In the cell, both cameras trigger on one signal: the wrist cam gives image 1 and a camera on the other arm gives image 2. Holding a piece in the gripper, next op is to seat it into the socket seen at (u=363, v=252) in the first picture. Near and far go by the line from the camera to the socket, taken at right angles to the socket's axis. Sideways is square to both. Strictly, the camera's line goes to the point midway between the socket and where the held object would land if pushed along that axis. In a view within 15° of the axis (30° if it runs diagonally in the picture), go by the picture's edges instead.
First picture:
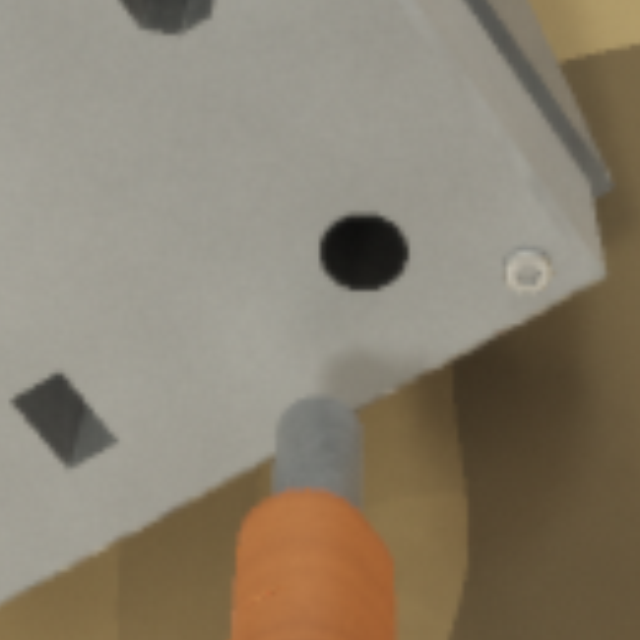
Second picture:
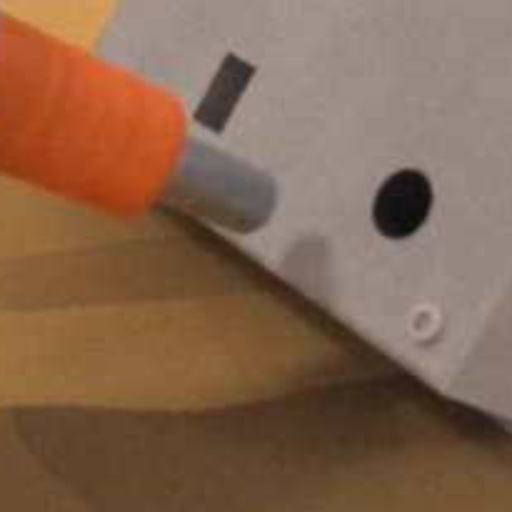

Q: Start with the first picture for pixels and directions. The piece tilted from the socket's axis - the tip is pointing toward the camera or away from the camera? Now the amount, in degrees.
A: 0°
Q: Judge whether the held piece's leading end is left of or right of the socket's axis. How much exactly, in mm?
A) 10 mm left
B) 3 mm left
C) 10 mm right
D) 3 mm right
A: B
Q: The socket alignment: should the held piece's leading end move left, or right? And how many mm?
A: right, 3 mm
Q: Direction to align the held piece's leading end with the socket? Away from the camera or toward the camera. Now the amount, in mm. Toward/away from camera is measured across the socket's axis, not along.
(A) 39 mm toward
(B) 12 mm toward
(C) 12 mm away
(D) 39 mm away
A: B
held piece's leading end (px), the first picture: [318, 429]
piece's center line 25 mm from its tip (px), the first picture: [315, 616]
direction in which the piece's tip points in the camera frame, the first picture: [0.00, -0.39, 0.92]
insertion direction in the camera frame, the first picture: [0.02, -0.39, 0.92]
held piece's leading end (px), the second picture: [251, 202]
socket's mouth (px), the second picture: [402, 204]
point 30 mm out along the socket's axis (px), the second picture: [221, 112]
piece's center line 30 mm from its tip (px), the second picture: [49, 114]
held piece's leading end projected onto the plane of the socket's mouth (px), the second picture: [312, 229]
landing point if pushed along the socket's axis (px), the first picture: [322, 363]
